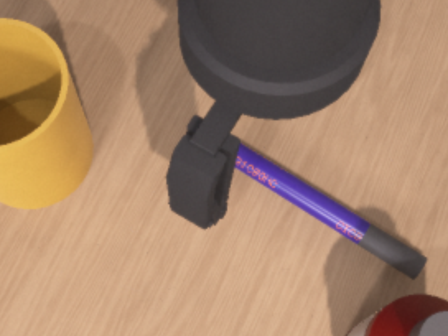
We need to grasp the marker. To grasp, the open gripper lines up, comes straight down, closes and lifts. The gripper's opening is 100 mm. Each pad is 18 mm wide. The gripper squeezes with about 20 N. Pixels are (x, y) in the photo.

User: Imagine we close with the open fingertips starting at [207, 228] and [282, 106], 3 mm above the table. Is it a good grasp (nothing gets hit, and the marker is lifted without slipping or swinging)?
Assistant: Yes
